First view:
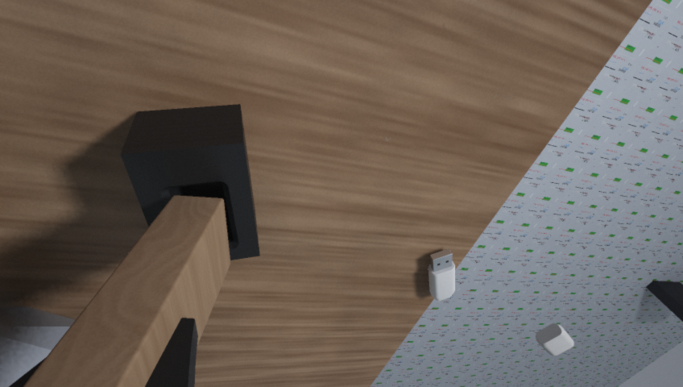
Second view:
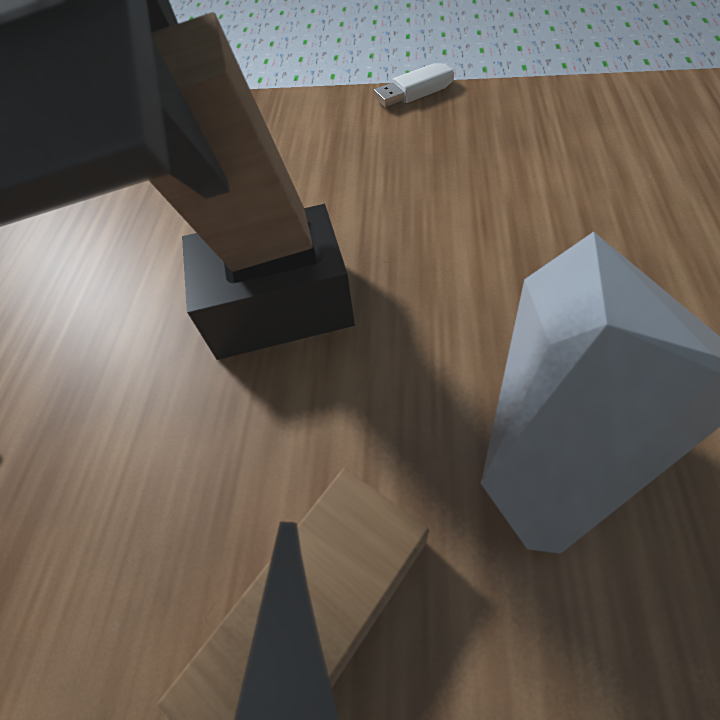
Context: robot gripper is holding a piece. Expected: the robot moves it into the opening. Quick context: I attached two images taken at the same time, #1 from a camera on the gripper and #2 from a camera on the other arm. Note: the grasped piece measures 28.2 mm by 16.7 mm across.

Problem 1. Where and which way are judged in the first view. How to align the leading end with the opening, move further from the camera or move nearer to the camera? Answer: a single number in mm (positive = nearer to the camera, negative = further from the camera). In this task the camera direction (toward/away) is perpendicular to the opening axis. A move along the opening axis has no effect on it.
0
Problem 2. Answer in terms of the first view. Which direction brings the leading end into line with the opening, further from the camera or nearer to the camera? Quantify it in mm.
0 mm
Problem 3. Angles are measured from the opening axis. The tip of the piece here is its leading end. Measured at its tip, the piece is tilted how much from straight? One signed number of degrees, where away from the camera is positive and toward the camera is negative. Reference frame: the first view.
+5°
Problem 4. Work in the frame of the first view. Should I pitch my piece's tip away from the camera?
No.
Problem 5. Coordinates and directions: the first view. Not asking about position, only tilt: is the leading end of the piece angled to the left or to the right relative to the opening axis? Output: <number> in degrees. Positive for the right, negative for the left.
16
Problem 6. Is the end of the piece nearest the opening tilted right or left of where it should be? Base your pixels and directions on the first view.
right
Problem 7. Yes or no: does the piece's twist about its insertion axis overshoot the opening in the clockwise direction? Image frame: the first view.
Yes
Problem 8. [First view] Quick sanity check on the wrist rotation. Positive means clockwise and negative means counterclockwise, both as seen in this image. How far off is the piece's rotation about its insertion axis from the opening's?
3°
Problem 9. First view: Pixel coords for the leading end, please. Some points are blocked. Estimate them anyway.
(203, 231)
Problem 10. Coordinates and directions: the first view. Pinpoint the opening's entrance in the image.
(203, 220)
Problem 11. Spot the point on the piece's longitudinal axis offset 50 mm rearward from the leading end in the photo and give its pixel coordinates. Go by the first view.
(131, 360)
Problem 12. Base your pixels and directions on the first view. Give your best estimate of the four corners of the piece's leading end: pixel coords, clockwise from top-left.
(172, 195), (223, 198), (230, 264), (184, 261)
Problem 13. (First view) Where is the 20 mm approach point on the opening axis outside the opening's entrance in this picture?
(200, 263)
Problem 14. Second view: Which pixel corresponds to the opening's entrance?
(271, 251)
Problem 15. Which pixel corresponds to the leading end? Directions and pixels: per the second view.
(267, 238)
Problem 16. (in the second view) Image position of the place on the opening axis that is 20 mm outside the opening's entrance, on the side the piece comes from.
(256, 203)
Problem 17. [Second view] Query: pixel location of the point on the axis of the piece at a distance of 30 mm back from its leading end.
(230, 181)
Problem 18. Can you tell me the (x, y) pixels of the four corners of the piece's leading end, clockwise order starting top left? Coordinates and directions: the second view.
(224, 229), (303, 205), (313, 248), (231, 272)
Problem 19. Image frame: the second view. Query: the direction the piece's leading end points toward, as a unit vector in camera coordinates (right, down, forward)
[0.15, 0.26, 0.95]
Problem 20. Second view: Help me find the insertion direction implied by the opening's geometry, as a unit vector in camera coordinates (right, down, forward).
[0.08, 0.53, 0.84]
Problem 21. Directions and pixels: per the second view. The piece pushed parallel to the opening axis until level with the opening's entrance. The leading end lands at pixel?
(271, 250)
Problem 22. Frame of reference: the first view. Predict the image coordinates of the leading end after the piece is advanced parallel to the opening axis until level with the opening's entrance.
(203, 220)
